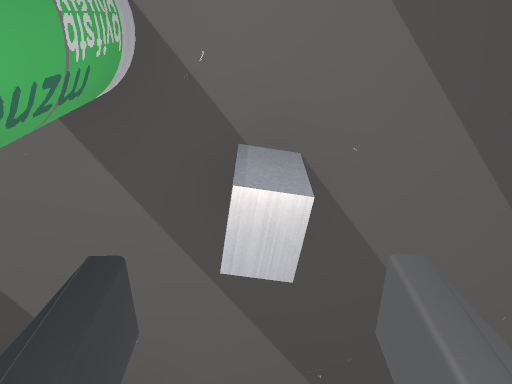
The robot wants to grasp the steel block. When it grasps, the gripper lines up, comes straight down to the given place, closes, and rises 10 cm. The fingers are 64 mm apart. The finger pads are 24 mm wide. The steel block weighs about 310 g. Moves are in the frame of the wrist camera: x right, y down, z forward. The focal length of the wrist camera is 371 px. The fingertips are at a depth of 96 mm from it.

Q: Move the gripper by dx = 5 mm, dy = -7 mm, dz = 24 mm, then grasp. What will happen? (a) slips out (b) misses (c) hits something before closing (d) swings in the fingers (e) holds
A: b

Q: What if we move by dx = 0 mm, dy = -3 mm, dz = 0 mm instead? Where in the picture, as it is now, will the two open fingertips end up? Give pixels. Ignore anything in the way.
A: [133, 284] and [381, 282]

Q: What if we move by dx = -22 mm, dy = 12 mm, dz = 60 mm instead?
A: [127, 284] and [280, 284]

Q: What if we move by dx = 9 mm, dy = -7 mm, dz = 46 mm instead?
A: [197, 244] and [364, 243]

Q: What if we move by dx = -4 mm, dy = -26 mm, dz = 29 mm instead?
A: [149, 194] and [339, 193]

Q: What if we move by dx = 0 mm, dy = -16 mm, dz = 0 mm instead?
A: [133, 236] and [381, 235]

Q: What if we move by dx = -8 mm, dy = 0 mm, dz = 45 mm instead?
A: [150, 263] and [319, 263]
